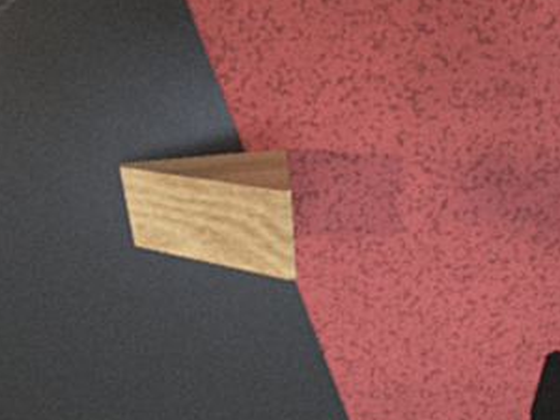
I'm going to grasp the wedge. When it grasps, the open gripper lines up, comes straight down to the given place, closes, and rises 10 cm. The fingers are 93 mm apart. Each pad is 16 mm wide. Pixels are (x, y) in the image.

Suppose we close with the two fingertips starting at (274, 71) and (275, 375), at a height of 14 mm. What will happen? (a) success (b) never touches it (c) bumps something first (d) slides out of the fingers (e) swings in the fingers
a
